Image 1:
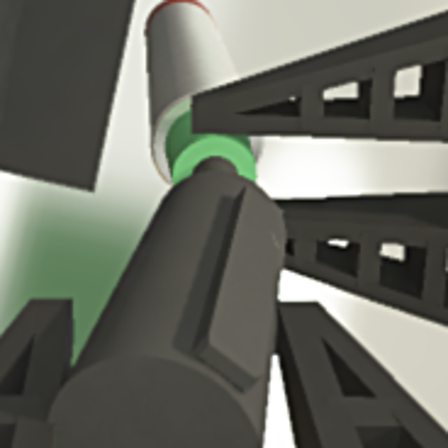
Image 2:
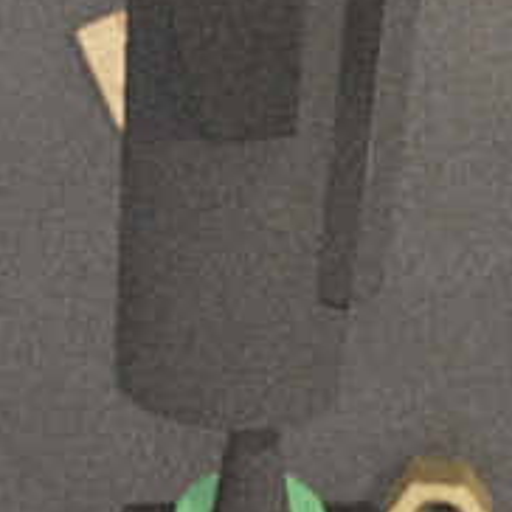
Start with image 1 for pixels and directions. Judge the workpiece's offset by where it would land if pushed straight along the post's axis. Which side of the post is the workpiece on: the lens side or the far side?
the far side
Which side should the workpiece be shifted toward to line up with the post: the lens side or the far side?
the lens side
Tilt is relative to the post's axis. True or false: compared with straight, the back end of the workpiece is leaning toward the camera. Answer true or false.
true
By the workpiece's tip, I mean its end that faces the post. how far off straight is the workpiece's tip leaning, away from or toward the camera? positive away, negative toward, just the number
+6°
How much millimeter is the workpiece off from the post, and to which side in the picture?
1.2 mm to the left
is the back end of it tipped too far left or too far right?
left
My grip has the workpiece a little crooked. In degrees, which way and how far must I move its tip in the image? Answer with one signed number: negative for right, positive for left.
11°
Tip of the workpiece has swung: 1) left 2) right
2
